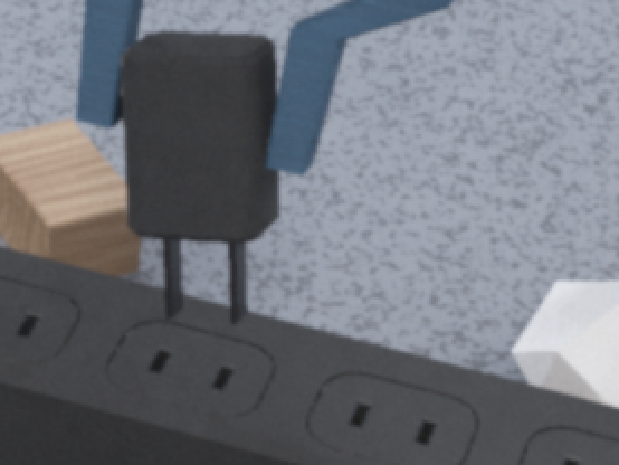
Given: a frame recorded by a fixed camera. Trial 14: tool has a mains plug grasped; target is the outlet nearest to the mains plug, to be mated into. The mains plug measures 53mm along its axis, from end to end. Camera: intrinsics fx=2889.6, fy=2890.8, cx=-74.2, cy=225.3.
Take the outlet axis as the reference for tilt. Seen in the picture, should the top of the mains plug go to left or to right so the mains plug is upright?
right
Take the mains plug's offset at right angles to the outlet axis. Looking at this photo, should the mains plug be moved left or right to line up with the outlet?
It should be moved left.
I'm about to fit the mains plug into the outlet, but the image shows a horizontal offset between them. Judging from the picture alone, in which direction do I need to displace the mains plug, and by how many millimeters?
Left, 1.9 mm.
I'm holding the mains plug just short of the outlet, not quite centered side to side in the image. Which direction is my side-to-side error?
Rightward.
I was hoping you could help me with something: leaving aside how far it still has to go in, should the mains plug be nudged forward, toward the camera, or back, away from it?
back
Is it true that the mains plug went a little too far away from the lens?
No
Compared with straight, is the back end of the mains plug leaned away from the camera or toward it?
Away from the camera
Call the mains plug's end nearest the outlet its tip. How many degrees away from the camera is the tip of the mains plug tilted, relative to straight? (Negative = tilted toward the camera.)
-19°
